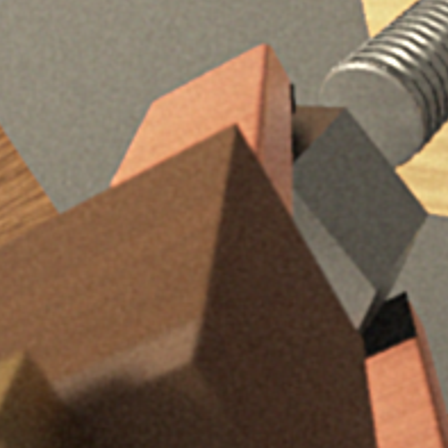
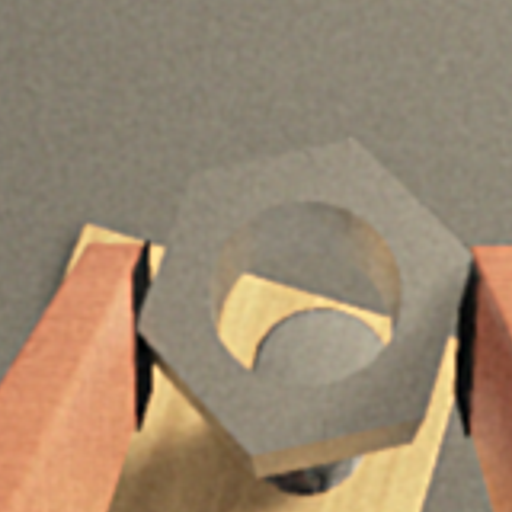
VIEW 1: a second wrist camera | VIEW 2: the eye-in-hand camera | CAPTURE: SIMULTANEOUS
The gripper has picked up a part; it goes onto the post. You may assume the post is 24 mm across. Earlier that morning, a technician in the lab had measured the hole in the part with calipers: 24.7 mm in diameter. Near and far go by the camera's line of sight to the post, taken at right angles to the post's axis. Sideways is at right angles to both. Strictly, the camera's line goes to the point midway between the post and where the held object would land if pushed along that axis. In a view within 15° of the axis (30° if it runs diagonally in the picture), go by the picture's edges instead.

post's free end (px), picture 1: (367, 118)
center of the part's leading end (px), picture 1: (314, 199)
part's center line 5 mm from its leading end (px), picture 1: (300, 216)
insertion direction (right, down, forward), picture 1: [0.56, -0.49, 0.66]
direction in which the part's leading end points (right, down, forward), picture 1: [0.51, -0.53, 0.68]
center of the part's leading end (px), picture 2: (305, 332)
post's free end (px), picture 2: (323, 373)
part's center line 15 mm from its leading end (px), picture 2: (305, 303)
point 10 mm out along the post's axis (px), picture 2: (327, 357)
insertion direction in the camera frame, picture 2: [0.03, 0.40, 0.92]
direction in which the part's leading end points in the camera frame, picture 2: [0.08, 0.37, 0.93]
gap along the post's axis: 23.0 mm
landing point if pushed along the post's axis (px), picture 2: (297, 373)
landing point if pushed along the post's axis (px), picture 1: (377, 137)

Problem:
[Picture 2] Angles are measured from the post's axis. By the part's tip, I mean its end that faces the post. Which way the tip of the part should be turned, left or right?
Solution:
It should be turned to the left.

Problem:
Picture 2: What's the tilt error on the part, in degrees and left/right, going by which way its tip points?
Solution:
2.3° right

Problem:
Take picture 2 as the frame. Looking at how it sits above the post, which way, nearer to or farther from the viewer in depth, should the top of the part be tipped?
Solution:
Away from the viewer

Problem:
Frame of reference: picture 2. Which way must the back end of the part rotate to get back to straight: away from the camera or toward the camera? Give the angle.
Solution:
Away from the camera, 2.7°

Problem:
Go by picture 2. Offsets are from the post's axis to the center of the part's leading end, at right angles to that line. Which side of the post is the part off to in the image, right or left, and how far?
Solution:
Left, 4.1 mm
